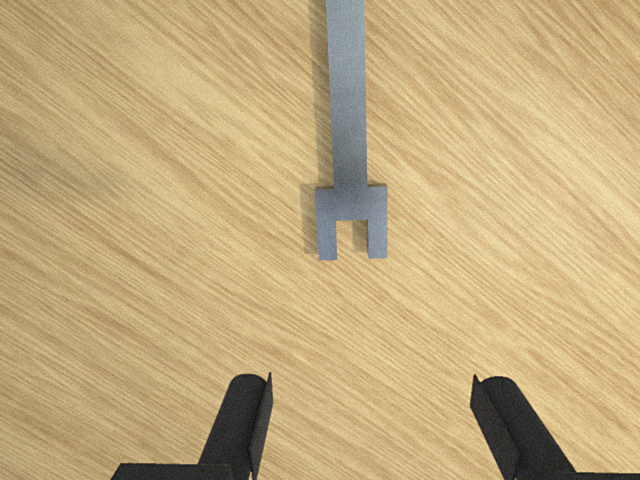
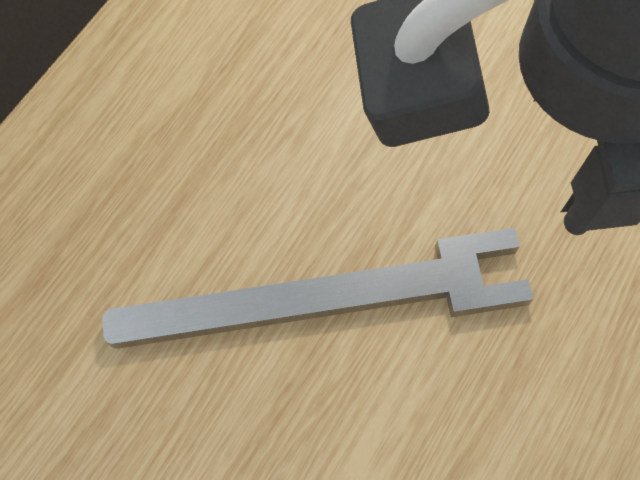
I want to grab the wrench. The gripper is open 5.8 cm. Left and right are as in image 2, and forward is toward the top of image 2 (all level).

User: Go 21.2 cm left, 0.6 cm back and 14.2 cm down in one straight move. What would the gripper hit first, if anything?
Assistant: Nothing
